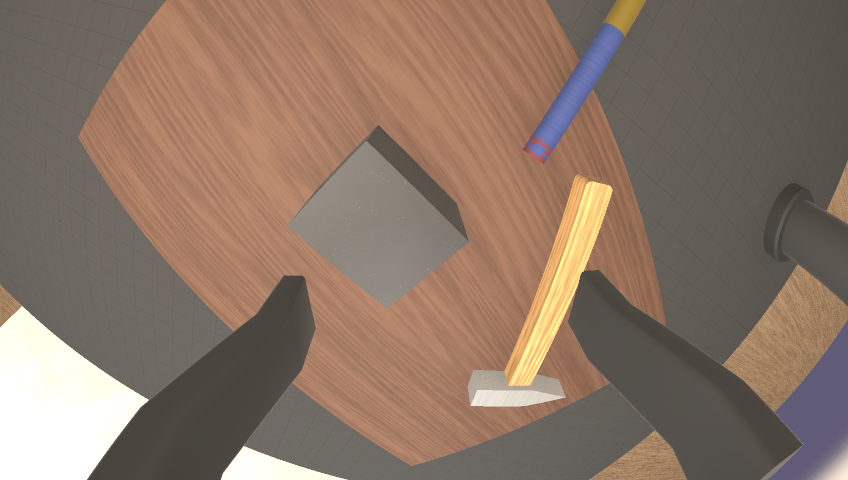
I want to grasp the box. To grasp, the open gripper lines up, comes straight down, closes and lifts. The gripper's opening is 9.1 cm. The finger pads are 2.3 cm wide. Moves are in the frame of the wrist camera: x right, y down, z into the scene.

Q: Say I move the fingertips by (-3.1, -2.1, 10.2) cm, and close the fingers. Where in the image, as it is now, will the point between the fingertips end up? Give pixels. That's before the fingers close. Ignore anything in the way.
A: (385, 240)

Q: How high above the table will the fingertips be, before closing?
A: 1.8 cm

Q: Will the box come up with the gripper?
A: No
